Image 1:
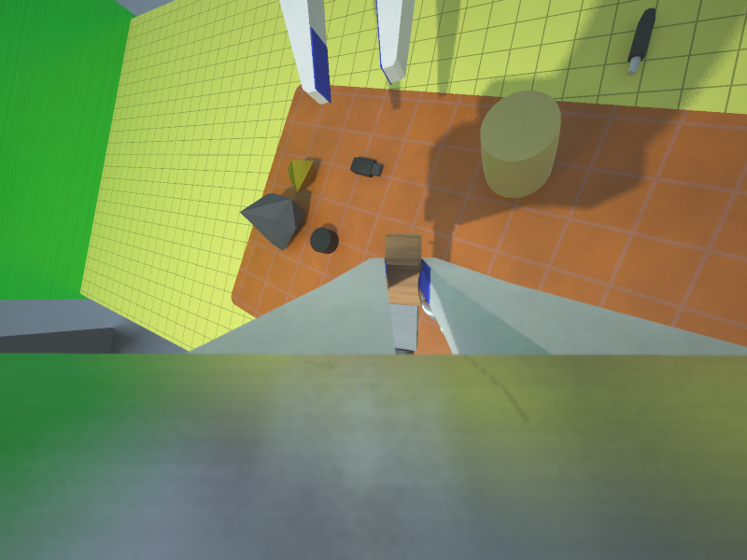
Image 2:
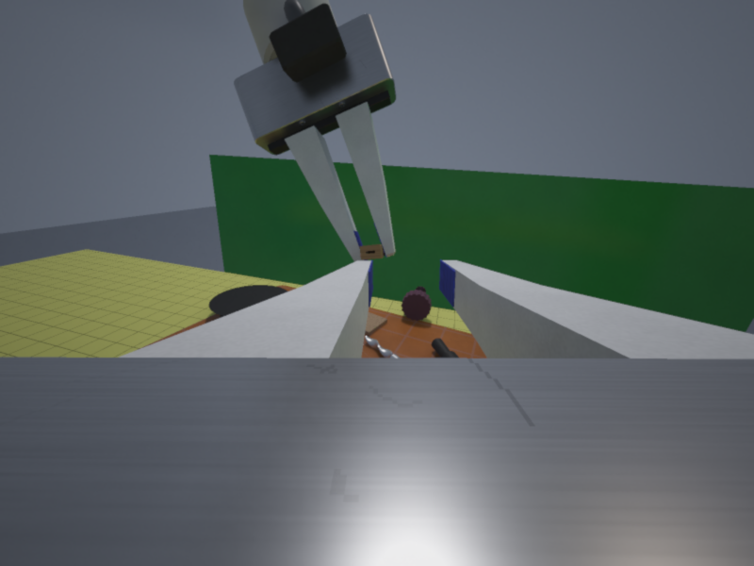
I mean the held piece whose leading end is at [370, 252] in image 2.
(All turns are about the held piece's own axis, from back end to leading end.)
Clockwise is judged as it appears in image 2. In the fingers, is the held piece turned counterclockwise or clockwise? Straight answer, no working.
clockwise
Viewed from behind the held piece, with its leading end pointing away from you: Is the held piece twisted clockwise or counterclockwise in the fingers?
counterclockwise
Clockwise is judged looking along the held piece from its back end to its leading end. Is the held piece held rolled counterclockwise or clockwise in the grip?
counterclockwise
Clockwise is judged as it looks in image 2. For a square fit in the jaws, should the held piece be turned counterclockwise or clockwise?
counterclockwise
